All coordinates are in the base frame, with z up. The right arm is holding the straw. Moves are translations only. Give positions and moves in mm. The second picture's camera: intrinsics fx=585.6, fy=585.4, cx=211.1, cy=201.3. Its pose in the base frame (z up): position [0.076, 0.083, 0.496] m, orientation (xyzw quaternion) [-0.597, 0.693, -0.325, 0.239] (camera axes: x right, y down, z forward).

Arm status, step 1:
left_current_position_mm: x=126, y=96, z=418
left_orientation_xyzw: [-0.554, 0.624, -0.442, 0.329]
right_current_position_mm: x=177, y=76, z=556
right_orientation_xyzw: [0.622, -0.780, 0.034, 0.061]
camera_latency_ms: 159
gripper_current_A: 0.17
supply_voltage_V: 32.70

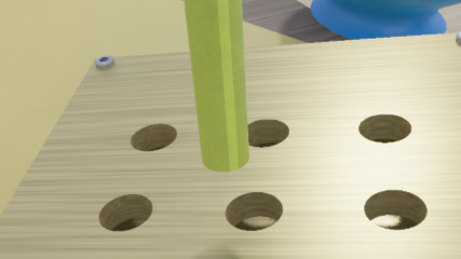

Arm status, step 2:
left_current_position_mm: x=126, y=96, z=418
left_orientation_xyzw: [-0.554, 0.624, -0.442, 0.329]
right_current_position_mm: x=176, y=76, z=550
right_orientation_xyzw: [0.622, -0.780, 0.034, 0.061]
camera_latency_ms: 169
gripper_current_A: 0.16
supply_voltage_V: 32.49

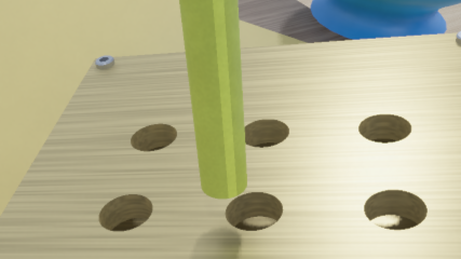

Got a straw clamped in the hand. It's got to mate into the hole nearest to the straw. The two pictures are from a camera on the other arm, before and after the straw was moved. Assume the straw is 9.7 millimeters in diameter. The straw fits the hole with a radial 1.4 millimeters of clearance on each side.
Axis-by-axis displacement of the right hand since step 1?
x=-1, y=0, z=-6
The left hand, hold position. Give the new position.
x=126, y=96, z=418
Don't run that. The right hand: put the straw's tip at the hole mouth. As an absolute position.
x=174, y=69, z=543
